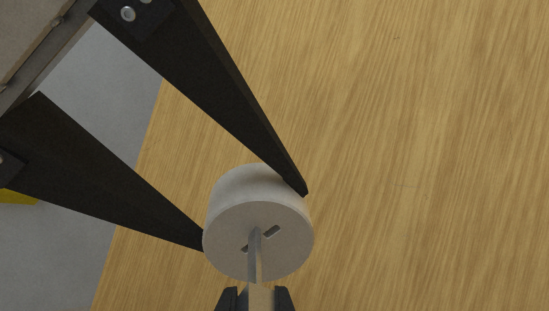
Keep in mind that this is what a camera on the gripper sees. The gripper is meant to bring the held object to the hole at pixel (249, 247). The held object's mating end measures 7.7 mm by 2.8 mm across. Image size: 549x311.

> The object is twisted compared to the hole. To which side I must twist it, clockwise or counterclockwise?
Clockwise

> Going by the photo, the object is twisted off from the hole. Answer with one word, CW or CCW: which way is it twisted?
CCW

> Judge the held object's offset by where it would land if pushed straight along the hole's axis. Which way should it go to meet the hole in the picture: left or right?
Left

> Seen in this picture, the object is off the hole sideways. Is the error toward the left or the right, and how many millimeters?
Toward the right, 2.2 mm

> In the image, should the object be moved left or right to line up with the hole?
Left

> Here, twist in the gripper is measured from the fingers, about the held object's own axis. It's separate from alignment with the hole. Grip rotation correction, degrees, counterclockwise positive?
+30°

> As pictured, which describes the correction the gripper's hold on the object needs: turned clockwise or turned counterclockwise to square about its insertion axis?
It needs to be turned counterclockwise.

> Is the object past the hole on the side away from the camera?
No

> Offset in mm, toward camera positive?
9.6 mm
